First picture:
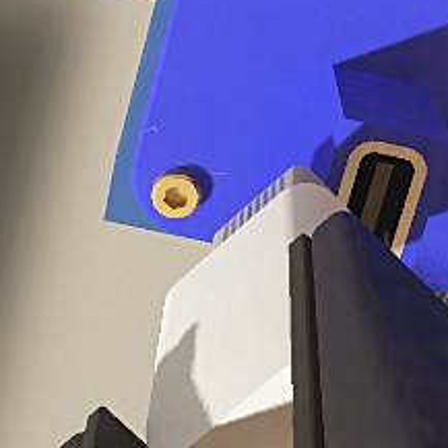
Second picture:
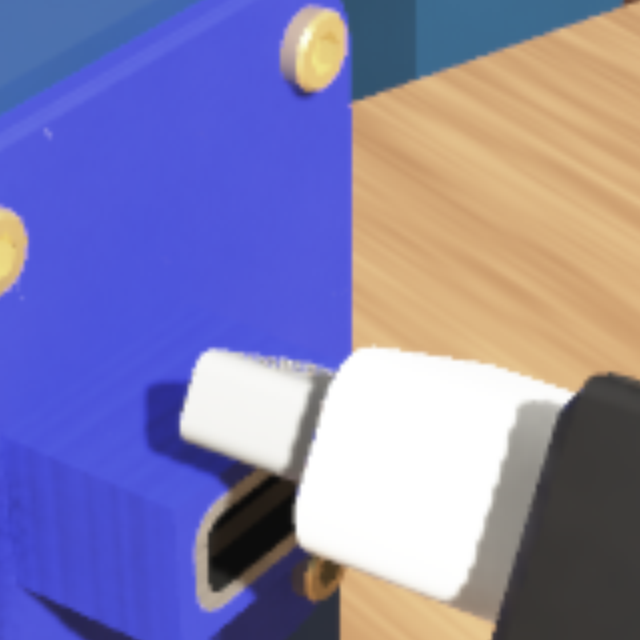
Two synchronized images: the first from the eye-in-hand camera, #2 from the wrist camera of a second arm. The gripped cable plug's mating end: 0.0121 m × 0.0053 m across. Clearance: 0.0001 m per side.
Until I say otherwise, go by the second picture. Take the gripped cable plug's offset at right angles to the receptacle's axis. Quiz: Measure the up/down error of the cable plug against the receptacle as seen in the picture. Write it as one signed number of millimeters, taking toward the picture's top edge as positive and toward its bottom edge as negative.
+5.4 mm

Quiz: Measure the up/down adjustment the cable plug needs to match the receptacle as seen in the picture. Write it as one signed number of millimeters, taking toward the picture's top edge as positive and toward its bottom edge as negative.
-5.4 mm

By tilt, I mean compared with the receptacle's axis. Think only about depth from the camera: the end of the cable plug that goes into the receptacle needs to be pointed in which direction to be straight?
Toward the camera

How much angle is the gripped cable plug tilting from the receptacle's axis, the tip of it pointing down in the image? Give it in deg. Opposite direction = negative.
+2

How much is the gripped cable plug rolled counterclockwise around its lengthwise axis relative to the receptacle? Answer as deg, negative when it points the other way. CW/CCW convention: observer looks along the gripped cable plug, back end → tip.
-32

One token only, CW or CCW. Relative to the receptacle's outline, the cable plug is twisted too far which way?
CW

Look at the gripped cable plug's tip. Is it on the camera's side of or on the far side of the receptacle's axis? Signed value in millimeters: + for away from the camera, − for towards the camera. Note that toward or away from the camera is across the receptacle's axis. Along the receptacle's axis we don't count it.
-8.2

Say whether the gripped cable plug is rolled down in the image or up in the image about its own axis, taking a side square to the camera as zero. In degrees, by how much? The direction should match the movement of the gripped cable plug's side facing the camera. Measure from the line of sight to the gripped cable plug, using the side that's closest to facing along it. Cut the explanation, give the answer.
7° down
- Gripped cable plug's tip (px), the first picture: [272, 216]
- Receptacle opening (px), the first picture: [373, 211]
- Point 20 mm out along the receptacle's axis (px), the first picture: [405, 343]
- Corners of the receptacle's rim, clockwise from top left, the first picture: [363, 149], [418, 161], [383, 273], [329, 261]
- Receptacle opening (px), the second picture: [271, 511]
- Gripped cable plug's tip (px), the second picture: [245, 399]
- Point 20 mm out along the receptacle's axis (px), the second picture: [559, 634]
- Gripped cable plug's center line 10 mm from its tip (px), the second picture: [392, 452]
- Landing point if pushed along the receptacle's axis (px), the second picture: [240, 397]
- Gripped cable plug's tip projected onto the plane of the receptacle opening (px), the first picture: [272, 214]

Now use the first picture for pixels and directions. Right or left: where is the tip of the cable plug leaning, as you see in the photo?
right
